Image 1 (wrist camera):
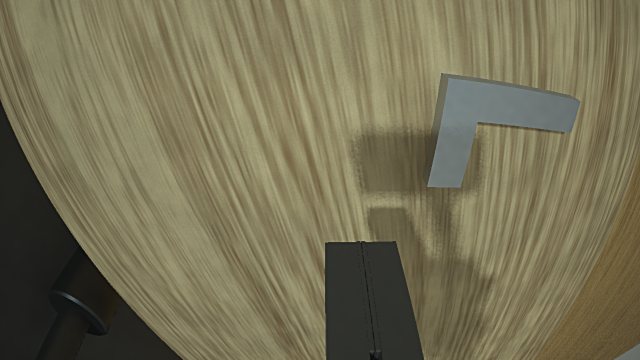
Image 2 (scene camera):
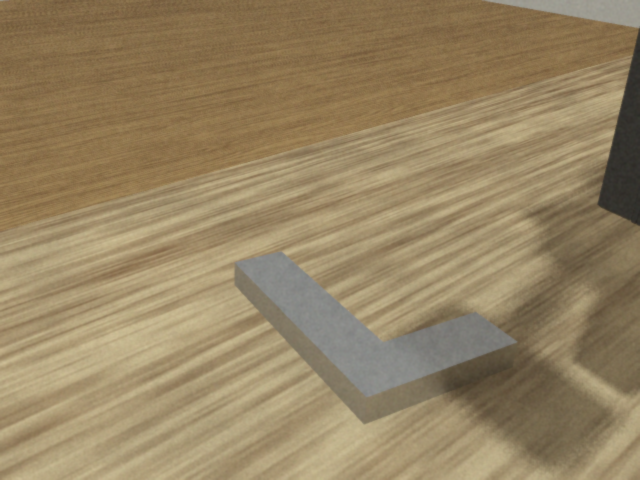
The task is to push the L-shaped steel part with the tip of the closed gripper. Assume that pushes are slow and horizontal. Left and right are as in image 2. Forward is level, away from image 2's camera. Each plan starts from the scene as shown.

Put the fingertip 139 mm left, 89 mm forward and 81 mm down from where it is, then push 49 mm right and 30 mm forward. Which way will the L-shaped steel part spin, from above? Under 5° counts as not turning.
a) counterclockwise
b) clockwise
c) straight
b

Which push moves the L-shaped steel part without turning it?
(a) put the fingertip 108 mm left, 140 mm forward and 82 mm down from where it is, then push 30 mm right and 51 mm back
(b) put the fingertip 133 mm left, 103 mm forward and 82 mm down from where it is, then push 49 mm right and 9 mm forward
(a)

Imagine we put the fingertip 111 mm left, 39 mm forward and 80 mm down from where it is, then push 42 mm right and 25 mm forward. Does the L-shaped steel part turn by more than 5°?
No

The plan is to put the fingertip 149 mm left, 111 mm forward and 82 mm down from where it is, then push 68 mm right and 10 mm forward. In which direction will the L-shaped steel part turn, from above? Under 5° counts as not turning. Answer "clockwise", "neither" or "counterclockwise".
clockwise

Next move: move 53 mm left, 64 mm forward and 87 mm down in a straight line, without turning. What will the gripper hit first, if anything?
The L-shaped steel part

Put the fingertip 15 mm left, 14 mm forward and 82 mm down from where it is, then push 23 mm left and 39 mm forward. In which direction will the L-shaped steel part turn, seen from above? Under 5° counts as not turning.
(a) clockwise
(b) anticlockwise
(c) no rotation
b

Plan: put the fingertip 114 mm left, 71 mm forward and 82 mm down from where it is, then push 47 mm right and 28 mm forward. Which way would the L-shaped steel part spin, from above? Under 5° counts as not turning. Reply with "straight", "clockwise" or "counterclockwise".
clockwise

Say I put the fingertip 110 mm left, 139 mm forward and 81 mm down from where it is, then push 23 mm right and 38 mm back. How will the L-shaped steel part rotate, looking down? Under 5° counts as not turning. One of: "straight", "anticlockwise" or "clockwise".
straight

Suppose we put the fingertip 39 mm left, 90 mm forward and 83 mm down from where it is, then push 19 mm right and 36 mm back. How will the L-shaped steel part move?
It slides, and turns clockwise by about 25° (seen from above).
